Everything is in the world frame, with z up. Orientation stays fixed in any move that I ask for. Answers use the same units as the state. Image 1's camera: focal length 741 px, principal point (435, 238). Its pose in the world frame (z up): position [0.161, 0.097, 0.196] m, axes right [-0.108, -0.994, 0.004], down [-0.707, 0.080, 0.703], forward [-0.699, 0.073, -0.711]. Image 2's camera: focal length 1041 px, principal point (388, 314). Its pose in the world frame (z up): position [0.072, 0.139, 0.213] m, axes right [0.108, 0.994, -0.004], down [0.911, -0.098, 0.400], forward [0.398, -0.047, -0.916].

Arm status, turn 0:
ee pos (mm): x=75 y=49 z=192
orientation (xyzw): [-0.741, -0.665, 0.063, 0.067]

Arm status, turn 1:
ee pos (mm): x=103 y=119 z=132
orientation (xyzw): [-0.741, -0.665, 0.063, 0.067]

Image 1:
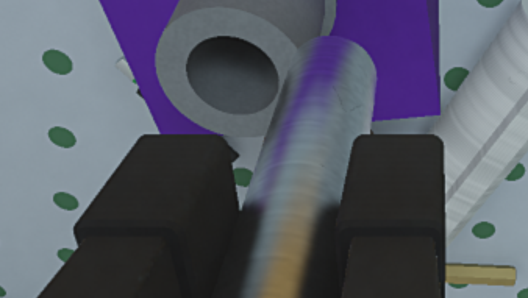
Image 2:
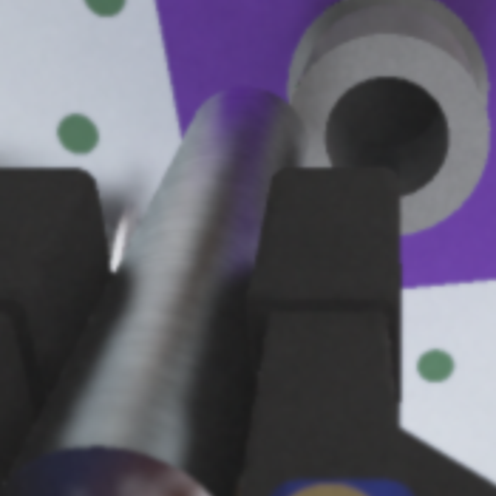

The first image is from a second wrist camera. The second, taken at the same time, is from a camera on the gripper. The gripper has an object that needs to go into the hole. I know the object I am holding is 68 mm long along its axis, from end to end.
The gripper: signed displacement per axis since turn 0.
x=28 y=70 z=-60
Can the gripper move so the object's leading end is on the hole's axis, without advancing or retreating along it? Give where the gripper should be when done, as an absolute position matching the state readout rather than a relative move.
x=104 y=135 z=132
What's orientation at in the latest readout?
[-0.741, -0.665, 0.063, 0.067]
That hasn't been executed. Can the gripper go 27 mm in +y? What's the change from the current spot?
x=0 y=27 z=0
